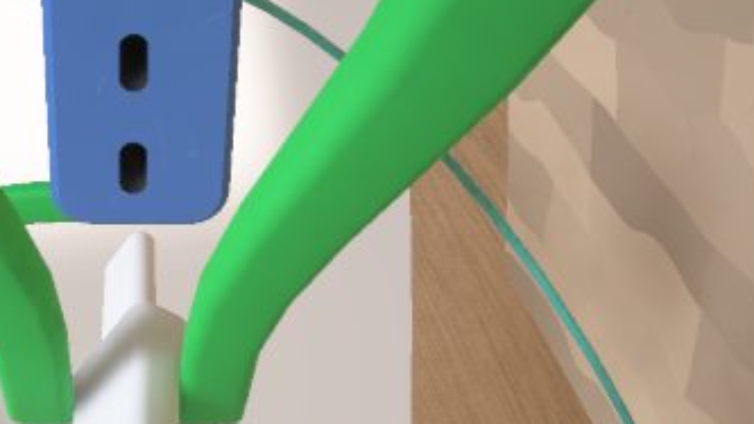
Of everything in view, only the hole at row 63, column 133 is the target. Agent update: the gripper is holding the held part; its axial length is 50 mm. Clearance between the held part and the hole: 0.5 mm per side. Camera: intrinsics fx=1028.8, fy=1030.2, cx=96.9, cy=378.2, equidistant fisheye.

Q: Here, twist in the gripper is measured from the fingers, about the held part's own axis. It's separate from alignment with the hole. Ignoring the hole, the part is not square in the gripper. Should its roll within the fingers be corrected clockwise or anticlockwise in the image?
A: Anticlockwise
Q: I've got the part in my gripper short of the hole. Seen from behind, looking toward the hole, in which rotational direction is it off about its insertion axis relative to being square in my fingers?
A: Clockwise
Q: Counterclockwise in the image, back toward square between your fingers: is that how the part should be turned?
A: Yes
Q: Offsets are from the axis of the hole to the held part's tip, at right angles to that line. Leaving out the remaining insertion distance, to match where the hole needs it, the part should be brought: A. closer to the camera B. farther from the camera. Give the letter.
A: A
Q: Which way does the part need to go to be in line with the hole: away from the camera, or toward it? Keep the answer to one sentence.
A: It needs to go toward the camera.
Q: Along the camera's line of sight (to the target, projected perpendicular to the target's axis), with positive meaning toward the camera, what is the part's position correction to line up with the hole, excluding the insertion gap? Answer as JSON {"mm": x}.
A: {"mm": 9.6}
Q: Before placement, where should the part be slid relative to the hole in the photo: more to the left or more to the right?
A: It should be slid more to the right.
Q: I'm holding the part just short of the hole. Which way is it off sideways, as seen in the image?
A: Left.
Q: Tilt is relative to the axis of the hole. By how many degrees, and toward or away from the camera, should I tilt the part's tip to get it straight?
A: 2 degrees, away from the camera.
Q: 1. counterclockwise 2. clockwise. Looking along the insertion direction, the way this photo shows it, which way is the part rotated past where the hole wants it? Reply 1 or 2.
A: 2
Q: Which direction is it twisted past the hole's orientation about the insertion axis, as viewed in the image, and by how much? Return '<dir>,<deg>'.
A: clockwise,31
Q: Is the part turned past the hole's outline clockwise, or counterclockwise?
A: clockwise
